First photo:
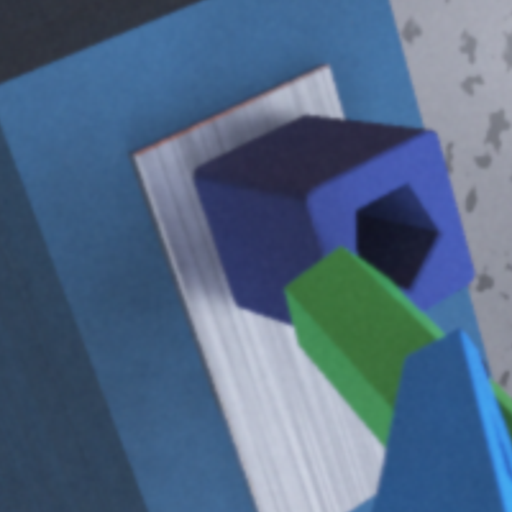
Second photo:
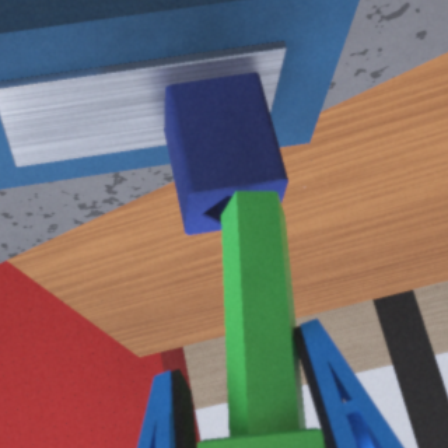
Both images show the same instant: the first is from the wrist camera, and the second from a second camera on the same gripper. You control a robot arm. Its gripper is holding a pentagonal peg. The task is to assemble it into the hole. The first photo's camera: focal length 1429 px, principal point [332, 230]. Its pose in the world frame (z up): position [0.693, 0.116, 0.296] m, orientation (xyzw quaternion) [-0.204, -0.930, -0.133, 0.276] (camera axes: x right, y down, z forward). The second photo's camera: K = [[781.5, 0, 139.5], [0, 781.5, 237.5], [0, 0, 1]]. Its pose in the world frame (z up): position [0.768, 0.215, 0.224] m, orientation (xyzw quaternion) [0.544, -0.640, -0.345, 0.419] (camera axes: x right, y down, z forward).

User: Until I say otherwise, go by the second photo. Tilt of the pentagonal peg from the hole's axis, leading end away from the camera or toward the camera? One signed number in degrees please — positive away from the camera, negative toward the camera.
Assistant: 16
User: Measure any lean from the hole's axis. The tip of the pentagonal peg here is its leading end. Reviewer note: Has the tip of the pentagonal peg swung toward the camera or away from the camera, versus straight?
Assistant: The tip has swung 16° away from the camera.
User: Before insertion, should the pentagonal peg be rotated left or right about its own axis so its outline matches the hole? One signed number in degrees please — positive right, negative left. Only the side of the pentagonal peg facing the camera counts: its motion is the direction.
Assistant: 18
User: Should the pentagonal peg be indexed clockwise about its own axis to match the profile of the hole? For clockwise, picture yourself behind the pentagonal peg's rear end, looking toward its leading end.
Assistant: Yes
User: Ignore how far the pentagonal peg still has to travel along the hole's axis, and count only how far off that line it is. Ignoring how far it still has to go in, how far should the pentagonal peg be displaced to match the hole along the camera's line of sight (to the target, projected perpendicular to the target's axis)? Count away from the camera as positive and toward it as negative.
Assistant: +16.2 mm
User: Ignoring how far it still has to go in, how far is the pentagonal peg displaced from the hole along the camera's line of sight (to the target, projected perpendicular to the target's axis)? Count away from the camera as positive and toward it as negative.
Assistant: -16.2 mm
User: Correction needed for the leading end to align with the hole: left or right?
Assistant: Left
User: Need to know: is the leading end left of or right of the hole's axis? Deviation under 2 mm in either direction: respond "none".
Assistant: Right
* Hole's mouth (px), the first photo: [396, 238]
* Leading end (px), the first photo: [334, 299]
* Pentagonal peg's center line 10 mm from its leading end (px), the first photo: [369, 336]
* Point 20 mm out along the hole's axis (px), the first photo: [494, 261]
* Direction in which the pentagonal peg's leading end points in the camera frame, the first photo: [-0.41, -0.40, 0.82]
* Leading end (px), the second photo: [254, 209]
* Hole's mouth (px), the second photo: [234, 209]
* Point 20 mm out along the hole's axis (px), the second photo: [253, 286]
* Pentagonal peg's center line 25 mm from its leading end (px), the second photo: [260, 306]
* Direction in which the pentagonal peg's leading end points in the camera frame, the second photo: [0.04, -0.79, 0.62]
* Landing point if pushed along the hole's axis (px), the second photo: [245, 175]
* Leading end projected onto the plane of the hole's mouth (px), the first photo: [296, 287]
